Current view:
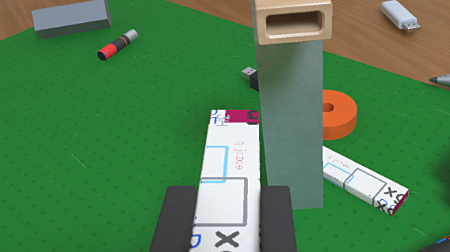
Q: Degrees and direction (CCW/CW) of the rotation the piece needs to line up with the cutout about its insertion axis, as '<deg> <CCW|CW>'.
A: 5 CCW
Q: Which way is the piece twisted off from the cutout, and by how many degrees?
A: Clockwise, 5°
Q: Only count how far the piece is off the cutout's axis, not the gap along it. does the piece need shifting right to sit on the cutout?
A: yes
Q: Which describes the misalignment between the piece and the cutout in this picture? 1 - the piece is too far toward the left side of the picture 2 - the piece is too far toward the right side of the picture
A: 1
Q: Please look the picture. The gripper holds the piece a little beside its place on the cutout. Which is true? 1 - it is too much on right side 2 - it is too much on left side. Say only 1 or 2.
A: 2
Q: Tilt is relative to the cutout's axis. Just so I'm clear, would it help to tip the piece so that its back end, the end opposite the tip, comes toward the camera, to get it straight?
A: No
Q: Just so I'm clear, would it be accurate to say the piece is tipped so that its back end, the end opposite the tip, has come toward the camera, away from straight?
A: Yes
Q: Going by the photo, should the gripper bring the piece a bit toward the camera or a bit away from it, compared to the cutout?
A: A bit toward the camera, 35.8 mm.
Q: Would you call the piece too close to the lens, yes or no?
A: No
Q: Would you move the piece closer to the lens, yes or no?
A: Yes
